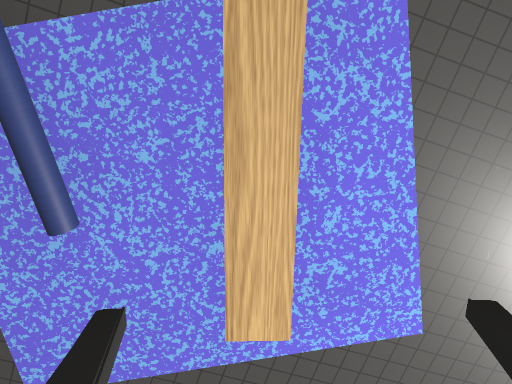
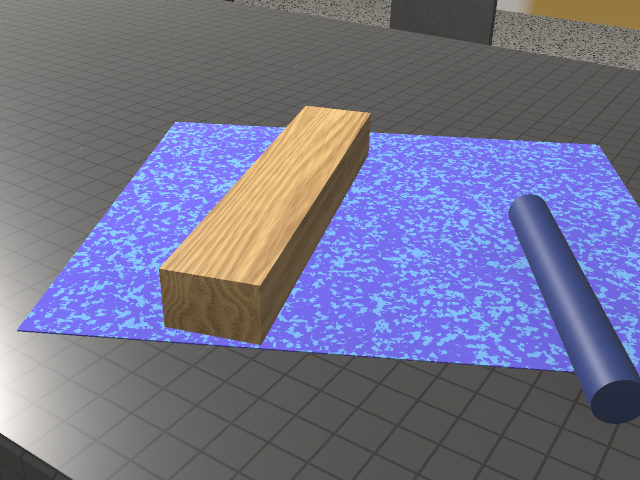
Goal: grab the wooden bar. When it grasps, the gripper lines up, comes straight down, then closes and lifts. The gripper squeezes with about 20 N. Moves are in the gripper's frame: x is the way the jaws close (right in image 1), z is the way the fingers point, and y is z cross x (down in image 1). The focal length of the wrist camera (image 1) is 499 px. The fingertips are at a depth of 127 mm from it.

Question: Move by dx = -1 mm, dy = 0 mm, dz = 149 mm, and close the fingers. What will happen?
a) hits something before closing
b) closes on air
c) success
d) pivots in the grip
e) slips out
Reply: c
